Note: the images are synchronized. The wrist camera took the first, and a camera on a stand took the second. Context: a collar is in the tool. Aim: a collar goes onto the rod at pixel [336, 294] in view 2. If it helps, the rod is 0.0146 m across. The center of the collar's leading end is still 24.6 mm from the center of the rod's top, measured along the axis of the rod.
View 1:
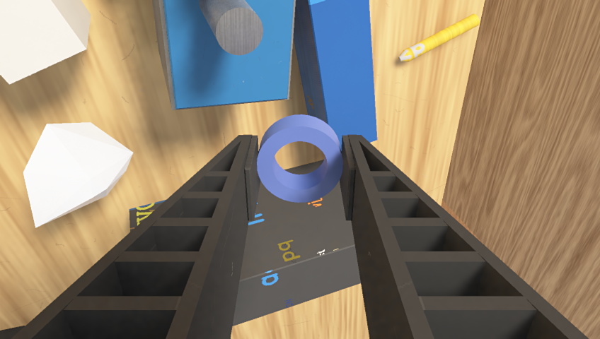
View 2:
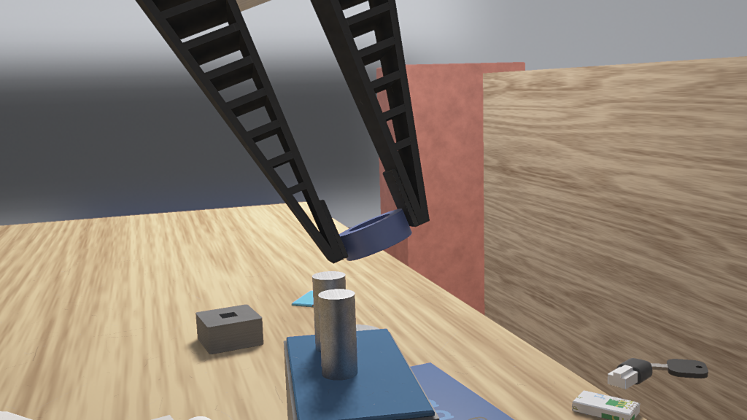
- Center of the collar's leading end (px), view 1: (299, 152)
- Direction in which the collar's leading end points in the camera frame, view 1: [0.00, -0.48, 0.88]
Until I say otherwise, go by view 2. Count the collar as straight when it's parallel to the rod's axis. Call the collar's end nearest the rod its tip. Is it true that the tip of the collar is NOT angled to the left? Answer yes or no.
yes
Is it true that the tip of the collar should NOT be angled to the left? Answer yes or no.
no
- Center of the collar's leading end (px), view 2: (379, 246)
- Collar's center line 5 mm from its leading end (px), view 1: (299, 159)
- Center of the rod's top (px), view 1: (239, 32)
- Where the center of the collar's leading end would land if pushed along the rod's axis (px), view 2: (381, 313)
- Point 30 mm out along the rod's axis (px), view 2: (333, 219)
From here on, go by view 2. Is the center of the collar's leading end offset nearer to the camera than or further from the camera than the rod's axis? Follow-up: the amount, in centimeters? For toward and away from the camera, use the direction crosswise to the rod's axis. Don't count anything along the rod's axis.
2.8 cm nearer
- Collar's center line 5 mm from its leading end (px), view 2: (374, 233)
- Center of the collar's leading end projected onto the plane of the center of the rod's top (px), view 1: (276, 114)
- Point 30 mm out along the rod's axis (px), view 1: (267, 72)
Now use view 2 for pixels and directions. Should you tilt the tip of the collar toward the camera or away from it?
away
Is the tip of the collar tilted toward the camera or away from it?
toward
